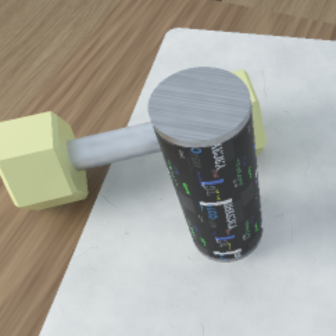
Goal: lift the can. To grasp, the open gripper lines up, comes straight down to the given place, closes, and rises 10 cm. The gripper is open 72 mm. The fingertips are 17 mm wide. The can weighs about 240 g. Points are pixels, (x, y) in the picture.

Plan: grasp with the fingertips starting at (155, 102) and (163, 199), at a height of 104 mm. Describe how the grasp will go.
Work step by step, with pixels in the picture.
Way in: clear.
The fingers overlap it by 30 mm from their tips.
They meet a corner or a slope.
That's too steep for friction to hold.
Answer: It slips out as the fingers close.
